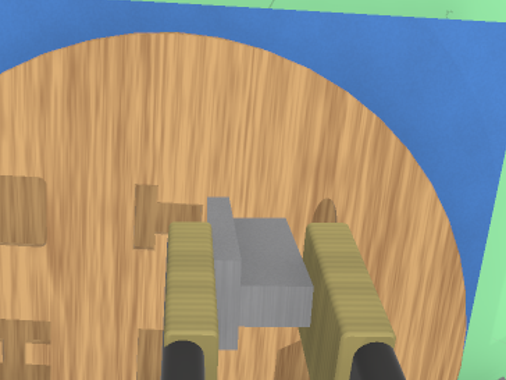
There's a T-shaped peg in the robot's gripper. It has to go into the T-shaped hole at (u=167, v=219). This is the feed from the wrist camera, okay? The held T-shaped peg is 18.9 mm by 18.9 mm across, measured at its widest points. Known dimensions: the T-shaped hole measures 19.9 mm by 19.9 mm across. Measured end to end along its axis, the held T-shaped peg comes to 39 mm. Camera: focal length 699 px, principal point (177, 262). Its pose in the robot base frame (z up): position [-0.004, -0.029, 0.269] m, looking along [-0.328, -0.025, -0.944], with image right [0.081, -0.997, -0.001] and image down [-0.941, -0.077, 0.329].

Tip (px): (245, 234)
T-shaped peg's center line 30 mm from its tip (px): (257, 286)
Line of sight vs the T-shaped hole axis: 15.7°
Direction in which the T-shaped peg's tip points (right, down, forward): [0.01, -0.39, 0.92]
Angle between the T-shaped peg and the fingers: 7.9°
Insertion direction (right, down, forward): [0.00, -0.33, 0.94]
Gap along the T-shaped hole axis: 41.0 mm
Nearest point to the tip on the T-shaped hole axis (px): (165, 264)
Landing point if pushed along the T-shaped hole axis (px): (233, 194)
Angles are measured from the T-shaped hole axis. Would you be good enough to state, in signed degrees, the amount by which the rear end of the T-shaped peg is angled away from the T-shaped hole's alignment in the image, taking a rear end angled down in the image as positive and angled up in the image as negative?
+3.6°
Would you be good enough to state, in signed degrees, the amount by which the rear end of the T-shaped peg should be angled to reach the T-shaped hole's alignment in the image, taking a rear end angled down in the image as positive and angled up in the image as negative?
-3.6°
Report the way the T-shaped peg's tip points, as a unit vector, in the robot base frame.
[0.06, 0.00, -1.00]
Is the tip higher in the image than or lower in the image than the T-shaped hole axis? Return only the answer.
Higher
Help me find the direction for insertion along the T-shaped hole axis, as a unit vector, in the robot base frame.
[0.00, 0.00, -1.00]
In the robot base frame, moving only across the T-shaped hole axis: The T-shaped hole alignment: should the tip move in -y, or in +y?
+y
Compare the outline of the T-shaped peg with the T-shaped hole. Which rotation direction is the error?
Counterclockwise
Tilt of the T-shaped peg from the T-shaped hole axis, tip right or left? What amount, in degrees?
Right, 0.5°
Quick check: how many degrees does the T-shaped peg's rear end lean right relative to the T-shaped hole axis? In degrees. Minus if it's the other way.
-0.5
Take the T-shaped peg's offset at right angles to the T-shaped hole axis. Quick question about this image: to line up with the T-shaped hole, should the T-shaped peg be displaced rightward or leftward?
It should be displaced leftward.
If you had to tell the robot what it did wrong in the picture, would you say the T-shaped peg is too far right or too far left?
I'd say it's too far right.
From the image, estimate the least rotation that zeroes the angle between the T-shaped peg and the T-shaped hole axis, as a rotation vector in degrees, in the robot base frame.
[0, 4, 0]
